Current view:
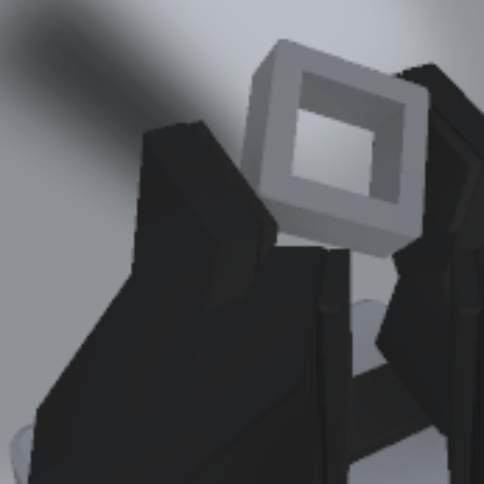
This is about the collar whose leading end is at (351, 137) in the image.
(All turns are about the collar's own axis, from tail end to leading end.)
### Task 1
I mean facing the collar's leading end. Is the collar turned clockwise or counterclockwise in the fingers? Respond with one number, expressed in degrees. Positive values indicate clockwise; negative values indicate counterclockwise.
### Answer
30.1

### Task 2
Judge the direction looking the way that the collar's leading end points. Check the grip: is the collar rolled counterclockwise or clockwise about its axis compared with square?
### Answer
Counterclockwise

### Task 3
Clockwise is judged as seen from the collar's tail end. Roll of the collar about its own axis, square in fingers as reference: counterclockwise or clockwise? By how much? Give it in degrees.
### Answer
30.1 degrees counterclockwise

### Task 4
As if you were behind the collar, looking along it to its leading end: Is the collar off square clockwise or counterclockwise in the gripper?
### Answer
Counterclockwise
